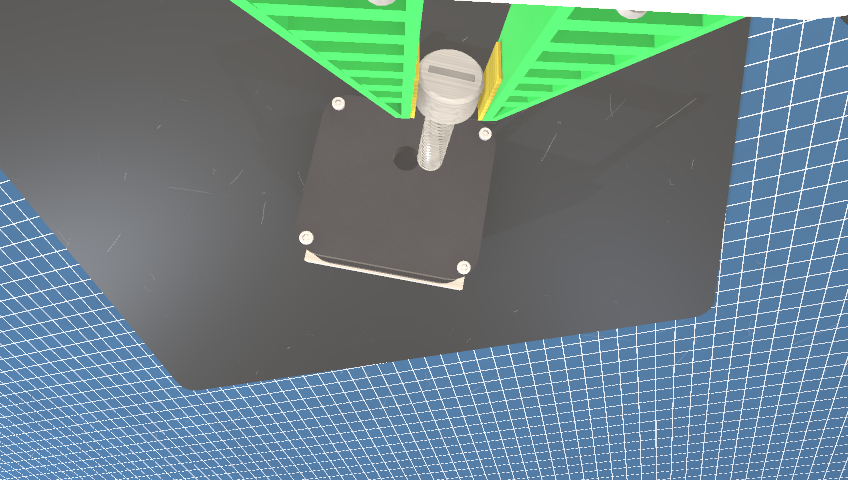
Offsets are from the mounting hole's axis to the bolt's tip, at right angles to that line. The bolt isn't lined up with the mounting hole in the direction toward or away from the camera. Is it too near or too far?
Too near
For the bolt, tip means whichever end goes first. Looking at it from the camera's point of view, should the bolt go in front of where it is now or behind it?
behind
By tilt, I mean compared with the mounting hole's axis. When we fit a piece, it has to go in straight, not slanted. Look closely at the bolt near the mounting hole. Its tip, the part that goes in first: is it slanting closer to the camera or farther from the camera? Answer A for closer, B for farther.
A
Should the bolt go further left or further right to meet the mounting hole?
left
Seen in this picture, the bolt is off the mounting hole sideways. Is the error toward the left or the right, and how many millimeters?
Toward the right, 9.4 mm
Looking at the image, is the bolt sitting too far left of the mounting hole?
No
